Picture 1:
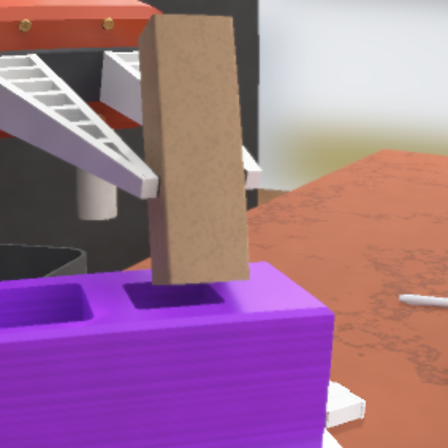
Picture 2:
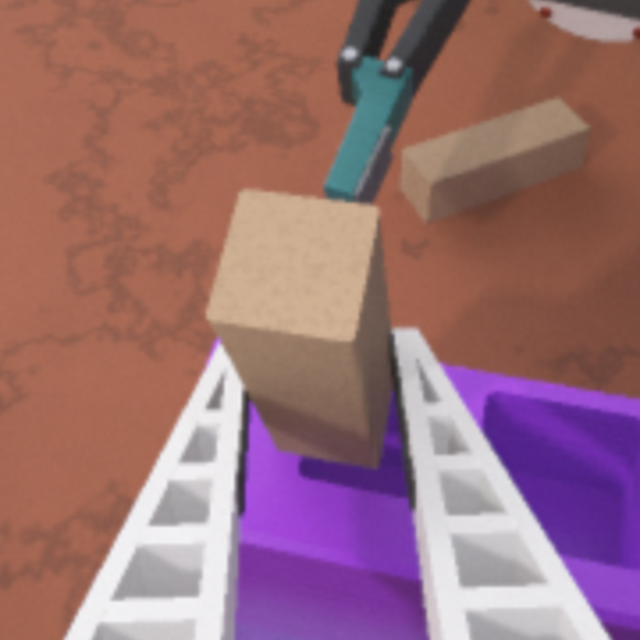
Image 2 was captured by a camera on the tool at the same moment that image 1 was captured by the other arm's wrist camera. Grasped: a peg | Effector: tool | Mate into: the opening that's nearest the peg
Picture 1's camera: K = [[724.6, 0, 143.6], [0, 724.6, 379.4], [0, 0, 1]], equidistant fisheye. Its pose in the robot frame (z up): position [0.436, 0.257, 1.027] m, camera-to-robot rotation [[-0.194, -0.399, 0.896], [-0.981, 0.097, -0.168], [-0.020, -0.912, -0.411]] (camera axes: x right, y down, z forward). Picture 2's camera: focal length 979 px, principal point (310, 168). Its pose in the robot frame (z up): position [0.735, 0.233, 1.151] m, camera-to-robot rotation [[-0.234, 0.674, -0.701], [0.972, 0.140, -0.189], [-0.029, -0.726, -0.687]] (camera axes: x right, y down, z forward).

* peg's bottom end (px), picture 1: (199, 282)
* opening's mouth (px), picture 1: (171, 292)
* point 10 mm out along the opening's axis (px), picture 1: (171, 258)
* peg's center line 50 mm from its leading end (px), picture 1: (188, 105)
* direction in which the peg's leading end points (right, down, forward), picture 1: [0.06, 0.99, 0.14]
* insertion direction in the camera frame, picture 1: [0.02, 0.91, 0.41]
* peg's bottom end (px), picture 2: (336, 407)
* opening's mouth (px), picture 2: (366, 436)
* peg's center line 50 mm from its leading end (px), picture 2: (311, 319)
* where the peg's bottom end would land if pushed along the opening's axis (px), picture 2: (336, 416)
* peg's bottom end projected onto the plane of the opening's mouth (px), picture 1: (199, 294)
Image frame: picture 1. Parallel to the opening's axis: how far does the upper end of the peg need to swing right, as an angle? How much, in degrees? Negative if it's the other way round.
3
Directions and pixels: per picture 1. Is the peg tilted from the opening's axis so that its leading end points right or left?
right
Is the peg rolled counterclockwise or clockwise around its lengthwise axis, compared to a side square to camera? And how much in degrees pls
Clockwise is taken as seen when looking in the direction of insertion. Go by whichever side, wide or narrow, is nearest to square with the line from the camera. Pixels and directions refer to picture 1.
counterclockwise, 16°
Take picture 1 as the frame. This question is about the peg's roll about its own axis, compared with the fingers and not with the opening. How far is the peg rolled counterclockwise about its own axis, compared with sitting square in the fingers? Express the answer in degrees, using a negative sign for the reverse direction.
-13
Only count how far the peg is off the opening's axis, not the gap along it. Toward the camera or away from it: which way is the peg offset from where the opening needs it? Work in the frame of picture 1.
Toward
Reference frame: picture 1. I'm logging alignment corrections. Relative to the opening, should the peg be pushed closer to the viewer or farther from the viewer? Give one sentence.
It should be pushed farther from the viewer.
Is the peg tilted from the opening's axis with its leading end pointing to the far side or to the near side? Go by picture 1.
near side
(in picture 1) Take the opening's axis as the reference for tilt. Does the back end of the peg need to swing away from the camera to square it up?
No
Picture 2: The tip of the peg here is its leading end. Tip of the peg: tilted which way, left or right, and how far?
4° to the right
